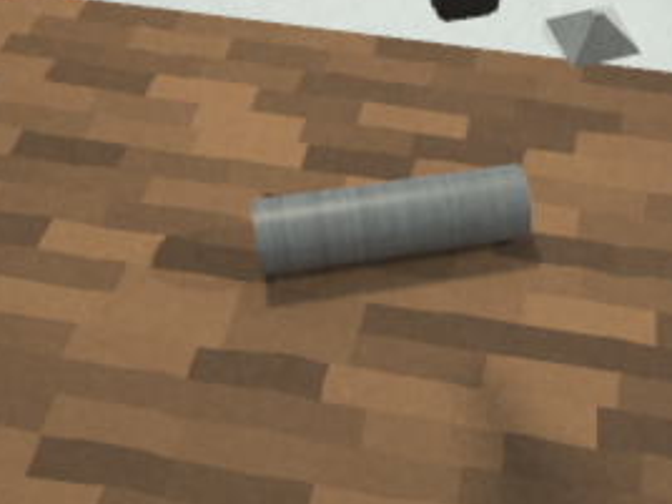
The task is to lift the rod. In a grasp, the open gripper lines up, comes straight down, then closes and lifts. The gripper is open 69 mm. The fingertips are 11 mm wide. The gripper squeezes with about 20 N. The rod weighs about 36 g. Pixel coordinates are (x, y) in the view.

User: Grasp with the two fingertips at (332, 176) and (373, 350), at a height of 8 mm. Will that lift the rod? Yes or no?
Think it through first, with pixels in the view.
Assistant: Way in: clear.
The fingers overlap it by 16 mm from their tips.
Width at the pads: 24 mm
Once gripped, the pads press on it head-on.
Weight: about 36 g
Center of mass: (392, 218), 15 mm horizontally from the middle of where it's gripped
The pads can hold that.
Answer: Yes
